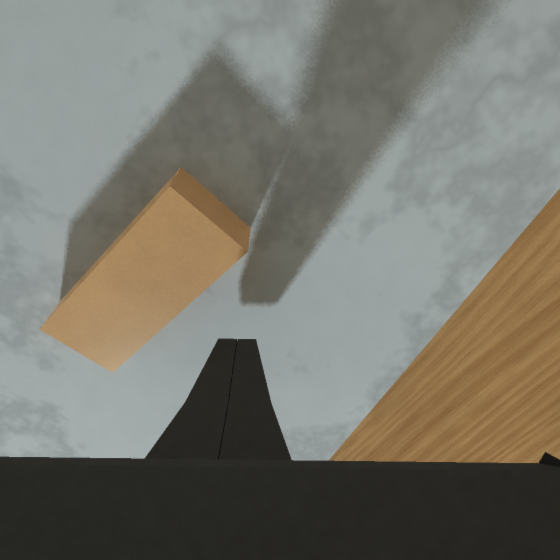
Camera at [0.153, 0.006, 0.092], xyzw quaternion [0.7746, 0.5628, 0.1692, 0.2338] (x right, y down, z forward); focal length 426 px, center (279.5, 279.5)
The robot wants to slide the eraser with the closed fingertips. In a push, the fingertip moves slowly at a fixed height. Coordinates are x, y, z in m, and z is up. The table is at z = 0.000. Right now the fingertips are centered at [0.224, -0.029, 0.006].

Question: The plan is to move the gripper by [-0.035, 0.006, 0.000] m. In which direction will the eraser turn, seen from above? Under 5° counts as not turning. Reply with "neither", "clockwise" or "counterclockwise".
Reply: counterclockwise

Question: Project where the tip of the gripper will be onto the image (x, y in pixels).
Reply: [205, 228]

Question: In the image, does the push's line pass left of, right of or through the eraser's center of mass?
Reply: Right of it
